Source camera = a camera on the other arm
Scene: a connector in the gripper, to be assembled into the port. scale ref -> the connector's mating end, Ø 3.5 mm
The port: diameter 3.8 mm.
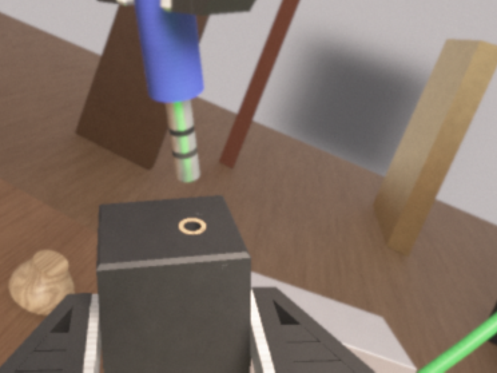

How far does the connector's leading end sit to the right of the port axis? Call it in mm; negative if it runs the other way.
-0.5
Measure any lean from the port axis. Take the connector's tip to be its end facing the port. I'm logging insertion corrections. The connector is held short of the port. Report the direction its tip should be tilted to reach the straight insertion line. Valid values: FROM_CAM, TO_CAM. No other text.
TO_CAM
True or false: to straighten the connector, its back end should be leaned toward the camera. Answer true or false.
false
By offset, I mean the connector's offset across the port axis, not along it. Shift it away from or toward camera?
Away
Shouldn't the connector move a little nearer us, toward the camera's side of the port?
No
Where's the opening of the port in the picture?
(192, 226)
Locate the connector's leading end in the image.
(188, 177)
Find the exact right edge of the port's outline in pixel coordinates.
(201, 226)
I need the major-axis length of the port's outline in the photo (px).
18 px
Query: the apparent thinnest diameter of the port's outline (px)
11 px
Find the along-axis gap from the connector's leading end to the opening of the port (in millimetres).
24.0 mm
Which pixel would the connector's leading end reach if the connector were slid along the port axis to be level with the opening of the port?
(192, 319)
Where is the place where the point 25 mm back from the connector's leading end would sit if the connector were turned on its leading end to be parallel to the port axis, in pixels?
(183, 6)
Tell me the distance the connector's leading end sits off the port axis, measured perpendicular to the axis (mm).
25.0 mm
